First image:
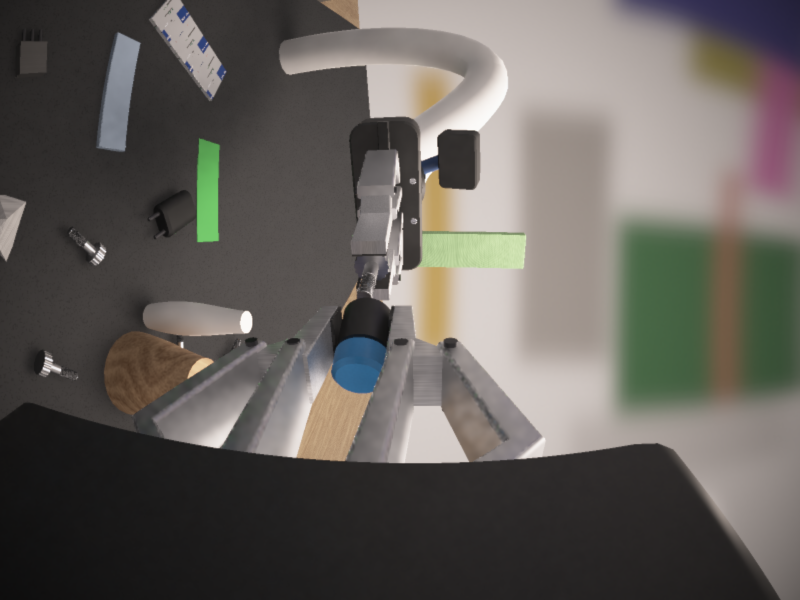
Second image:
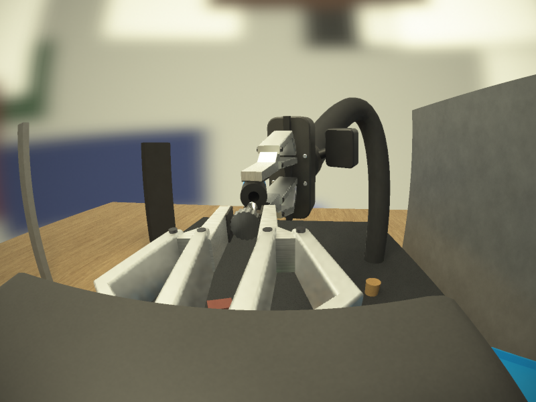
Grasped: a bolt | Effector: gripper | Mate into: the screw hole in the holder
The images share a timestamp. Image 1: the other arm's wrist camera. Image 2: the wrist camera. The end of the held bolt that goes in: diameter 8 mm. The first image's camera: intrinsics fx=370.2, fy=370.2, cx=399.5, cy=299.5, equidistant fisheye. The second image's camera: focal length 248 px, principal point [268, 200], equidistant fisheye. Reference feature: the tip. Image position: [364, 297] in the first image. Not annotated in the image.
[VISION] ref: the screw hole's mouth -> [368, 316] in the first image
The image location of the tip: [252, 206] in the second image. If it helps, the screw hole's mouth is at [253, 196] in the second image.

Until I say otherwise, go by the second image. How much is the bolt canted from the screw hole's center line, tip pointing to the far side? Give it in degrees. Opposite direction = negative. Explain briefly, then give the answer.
Tip at [252, 206]
30 mm back along its center line: [246, 222]
If it were straight, that would be at [251, 222]
The difference has a component of 0.0 px to the near side
At about 1.47 px/mm, that's 0.0 / 1.47 = 0.0 mm
Its back end leans asin(0.0 / 30) = 0° that way
Answer: 0
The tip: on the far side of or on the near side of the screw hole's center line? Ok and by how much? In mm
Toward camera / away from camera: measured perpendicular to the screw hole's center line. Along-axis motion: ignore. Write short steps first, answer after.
The second image: tip at [252, 206], screw hole at [253, 196]
The first image: tip at [364, 297], screw hole at [368, 316]
Let g be the gap along the axis, d the offset away from the second image's camera, and s the offset to the right in the second image
s ≈ -0.6 mm
In the second image it looks 7.5 mm out along the axis: 0.29 g + 0.96 d + 0.01 s = 7.5
In the first image it looks 8.5 mm out along the axis: 0.67 g - 0.25 d + 0.7 s = 8.5
Solving: g = 14.6 mm, d = 3.4 mm
Answer: 3.4 mm to the far side
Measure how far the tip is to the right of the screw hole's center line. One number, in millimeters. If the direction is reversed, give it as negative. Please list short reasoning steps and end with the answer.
Tip at [252, 206], screw hole at [253, 196]
Gap along the axis ≈ 14.6 mm
Pushed straight in, it lands at [252, 200]
Its miss has a component of 0.8 px left
Scale that way ≈ 1.26 px/mm
Offset = 0.8 / 1.26 = 0.6 mm
Answer: -0.6
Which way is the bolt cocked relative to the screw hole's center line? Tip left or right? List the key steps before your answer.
Tip at [252, 206]
30 mm back along its center line: [246, 222]
If it were straight, that would be at [251, 222]
The difference has a component of 4.2 px left
At about 1.59 px/mm, that's 4.2 / 1.59 = 2.6 mm
Its back end leans asin(2.6 / 30) = 5° that way, so its tip points right
Answer: right
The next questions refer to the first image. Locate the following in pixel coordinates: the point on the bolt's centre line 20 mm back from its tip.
[369, 276]
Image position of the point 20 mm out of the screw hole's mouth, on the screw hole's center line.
[372, 289]
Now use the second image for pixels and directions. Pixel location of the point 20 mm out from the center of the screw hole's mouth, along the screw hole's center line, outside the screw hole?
[253, 204]
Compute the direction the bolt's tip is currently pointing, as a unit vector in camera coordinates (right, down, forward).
[0.05, -0.30, 0.95]
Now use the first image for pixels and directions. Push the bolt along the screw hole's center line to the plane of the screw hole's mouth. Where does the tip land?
[360, 318]
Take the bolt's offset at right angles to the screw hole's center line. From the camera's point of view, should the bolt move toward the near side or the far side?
Toward the near side.
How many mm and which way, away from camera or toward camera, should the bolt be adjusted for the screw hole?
1.8 mm toward the camera.
